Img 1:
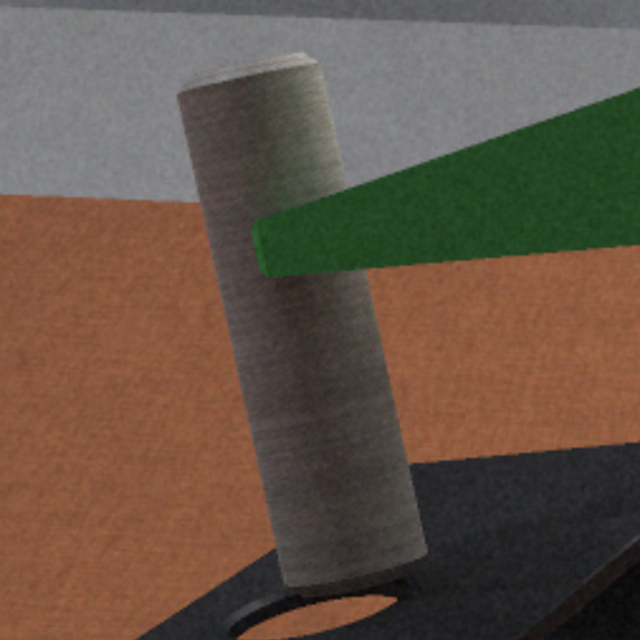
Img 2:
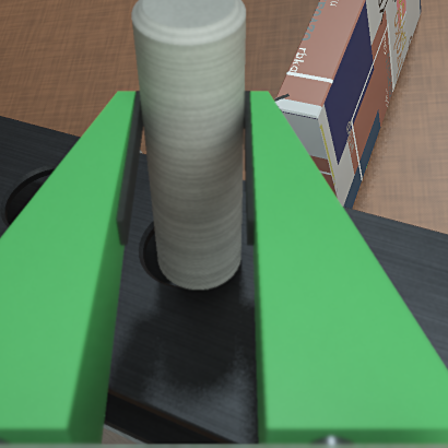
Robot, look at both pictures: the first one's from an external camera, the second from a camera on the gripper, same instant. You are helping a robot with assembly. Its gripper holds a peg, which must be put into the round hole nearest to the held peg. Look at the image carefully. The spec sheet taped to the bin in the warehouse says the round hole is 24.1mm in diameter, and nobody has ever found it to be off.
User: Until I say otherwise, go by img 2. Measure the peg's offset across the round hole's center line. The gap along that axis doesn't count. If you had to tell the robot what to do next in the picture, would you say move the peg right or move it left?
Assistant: I'd say move it left.
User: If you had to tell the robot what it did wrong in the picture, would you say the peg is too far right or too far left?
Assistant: I'd say it's too far right.
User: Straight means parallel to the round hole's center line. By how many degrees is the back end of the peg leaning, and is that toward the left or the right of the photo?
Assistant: 8°, toward the right.
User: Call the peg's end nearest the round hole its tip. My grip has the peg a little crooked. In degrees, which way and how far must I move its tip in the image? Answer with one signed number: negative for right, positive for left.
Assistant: -8°
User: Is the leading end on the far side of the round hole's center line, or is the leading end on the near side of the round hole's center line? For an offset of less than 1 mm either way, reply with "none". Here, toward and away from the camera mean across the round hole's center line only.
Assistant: near side
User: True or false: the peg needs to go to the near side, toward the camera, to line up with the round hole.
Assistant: False
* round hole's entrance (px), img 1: [314, 606]
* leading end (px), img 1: [358, 582]
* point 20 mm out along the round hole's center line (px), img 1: [281, 465]
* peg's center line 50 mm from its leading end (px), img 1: [279, 222]
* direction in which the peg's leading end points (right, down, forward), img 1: [0.21, 0.98, 0.02]
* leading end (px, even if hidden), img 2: [199, 259]
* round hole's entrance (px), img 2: [189, 243]
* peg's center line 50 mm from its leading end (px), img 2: [192, 99]
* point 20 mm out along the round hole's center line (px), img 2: [174, 188]
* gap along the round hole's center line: 1.2 mm
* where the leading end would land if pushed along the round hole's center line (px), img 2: [200, 262]
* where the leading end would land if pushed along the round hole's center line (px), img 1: [360, 590]
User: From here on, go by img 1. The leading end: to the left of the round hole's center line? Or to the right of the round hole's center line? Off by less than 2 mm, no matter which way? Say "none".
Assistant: right
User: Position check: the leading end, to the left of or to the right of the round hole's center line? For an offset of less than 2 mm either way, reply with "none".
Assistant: right
